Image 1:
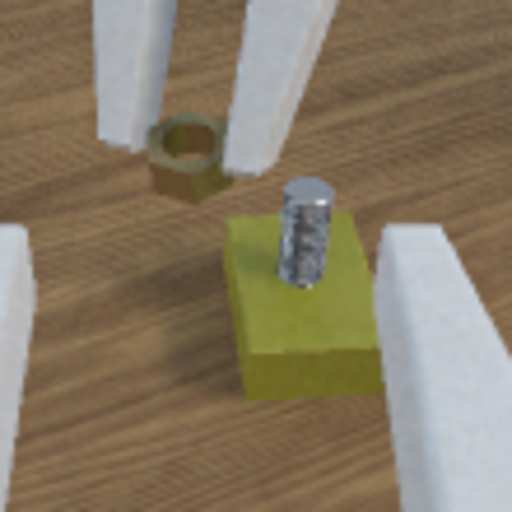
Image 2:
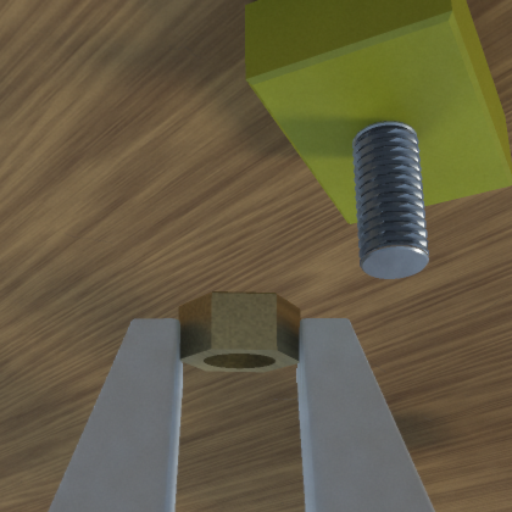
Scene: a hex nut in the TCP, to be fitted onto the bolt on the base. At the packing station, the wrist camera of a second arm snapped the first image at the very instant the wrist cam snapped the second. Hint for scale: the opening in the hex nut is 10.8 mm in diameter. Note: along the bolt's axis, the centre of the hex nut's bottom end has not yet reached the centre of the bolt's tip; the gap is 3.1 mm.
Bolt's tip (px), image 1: (308, 190)
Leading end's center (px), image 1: (191, 172)
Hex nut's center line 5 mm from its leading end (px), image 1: (190, 154)
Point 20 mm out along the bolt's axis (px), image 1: (317, 104)
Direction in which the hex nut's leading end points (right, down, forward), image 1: [0.09, 0.65, 0.75]
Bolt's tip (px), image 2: (394, 264)
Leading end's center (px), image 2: (239, 306)
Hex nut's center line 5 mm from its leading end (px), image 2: (239, 338)
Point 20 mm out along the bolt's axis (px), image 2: (404, 395)
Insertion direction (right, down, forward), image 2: [0.02, -0.92, 0.39]
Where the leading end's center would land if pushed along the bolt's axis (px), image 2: (239, 288)
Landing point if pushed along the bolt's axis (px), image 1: (191, 185)

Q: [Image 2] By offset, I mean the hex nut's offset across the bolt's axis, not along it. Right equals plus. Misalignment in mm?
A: -22.8 mm

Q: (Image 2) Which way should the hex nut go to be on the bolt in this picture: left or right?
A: right

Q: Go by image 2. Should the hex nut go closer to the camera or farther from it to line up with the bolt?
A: Closer

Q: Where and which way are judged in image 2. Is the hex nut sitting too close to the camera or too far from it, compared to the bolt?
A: Too far

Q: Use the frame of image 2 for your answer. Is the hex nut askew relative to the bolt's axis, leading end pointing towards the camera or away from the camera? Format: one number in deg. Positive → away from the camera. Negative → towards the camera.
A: -10

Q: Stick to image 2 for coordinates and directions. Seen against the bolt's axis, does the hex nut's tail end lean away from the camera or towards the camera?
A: Away
